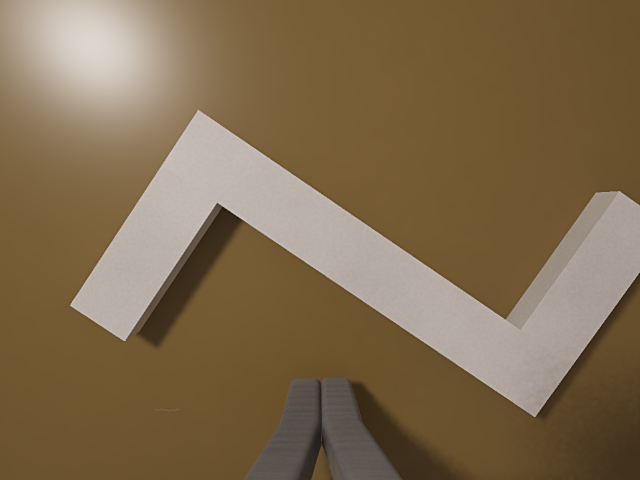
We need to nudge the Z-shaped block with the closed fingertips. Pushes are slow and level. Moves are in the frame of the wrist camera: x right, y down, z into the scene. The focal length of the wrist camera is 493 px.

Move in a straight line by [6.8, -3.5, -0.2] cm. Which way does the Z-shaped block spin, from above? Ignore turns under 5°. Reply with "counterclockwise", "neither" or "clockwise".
counterclockwise
